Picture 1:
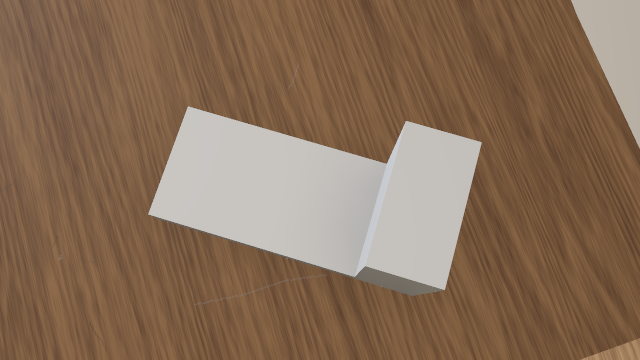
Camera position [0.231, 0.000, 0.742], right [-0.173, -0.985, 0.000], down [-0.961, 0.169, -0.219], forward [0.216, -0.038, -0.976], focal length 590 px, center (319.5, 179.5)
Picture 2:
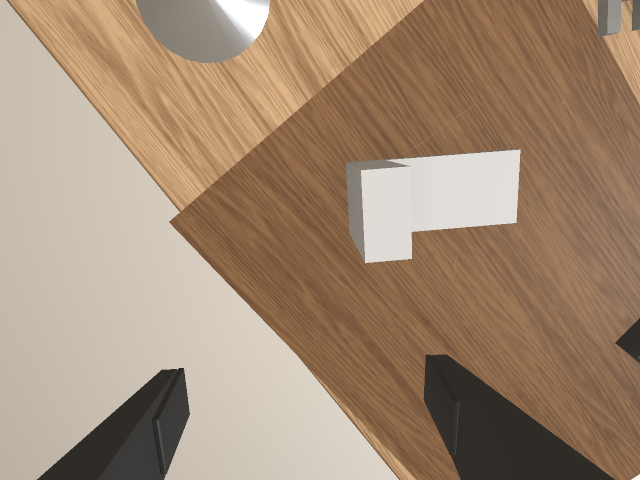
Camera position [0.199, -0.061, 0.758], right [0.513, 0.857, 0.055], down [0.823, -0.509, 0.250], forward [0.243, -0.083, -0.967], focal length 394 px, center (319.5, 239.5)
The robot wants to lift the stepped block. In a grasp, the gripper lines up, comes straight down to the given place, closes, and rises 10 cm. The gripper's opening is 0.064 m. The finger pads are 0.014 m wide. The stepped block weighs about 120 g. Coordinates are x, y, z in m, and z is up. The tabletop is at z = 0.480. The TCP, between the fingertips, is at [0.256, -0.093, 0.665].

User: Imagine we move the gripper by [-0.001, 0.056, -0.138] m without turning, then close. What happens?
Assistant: It's held firmly, and lifts cleanly.

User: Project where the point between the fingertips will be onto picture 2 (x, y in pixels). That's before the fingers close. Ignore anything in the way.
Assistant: [381, 197]

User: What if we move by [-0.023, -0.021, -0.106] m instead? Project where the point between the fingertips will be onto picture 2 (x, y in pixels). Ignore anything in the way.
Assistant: [244, 247]

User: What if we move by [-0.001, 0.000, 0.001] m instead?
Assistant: [306, 384]

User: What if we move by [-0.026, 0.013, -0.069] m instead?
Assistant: [296, 224]

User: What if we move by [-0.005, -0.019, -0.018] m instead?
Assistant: [247, 366]
